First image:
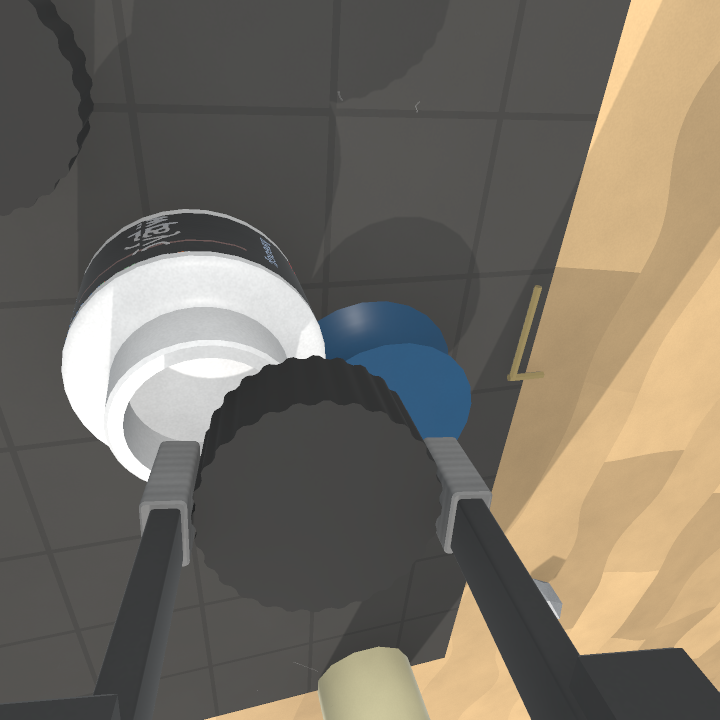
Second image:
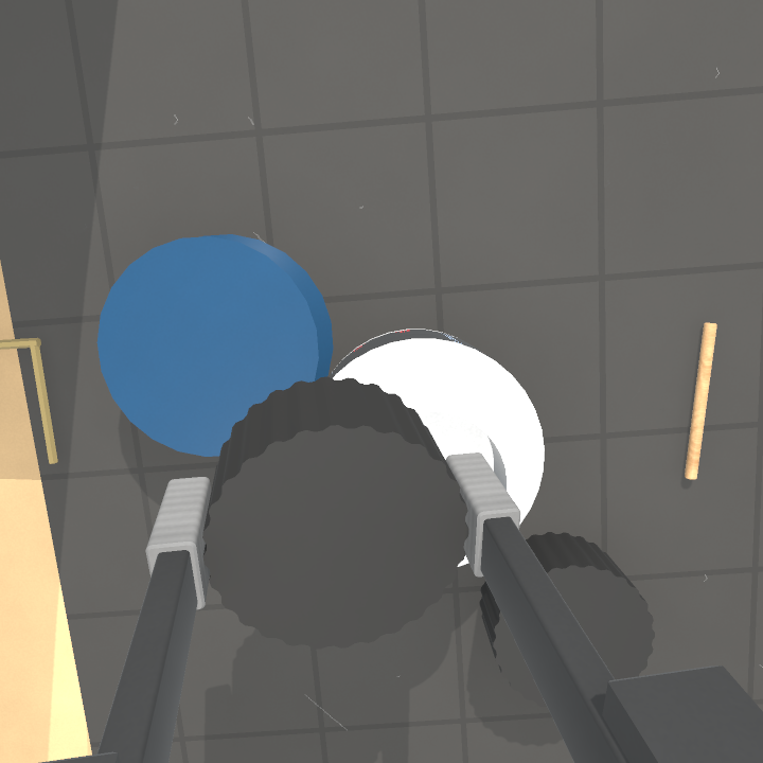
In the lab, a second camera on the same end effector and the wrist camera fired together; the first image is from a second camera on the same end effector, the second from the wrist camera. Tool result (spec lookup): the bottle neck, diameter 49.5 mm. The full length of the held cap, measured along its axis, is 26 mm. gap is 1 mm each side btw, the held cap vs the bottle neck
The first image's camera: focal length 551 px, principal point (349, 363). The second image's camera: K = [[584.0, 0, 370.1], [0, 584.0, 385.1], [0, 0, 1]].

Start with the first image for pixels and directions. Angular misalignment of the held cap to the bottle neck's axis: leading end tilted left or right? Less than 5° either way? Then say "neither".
Right

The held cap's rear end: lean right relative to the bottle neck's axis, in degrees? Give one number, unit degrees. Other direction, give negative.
-6

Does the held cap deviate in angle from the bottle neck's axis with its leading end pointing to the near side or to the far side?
Far side

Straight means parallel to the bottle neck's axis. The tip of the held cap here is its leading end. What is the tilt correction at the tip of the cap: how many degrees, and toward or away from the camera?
13° toward the camera

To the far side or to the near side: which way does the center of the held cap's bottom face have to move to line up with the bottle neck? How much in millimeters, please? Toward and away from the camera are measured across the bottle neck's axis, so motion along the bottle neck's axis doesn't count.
10.0 mm to the near side

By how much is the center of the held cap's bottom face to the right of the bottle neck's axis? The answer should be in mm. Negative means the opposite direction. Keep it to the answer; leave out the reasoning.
24.2

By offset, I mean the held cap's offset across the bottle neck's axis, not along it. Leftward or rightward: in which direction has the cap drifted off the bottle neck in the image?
Rightward

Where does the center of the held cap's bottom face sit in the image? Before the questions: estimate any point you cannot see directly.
(311, 453)

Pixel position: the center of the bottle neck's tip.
(208, 424)

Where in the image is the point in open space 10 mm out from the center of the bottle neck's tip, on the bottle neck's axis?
(210, 450)

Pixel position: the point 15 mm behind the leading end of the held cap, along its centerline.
(316, 486)

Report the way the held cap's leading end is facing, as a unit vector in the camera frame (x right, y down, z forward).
[-0.14, -0.36, 0.92]

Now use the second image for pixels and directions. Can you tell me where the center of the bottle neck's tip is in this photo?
(430, 486)

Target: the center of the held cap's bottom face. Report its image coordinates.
(329, 480)

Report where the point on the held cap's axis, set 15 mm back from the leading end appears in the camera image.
(335, 515)

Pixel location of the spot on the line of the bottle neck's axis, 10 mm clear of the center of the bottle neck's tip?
(433, 500)

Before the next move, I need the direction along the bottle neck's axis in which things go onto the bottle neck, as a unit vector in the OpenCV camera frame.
[0.01, -0.18, 0.98]

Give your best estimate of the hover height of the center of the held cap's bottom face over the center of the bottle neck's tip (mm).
9.0

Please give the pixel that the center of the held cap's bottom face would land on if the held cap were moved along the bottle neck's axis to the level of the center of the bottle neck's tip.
(332, 469)

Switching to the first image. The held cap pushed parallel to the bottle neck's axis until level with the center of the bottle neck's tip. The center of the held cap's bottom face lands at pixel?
(304, 431)
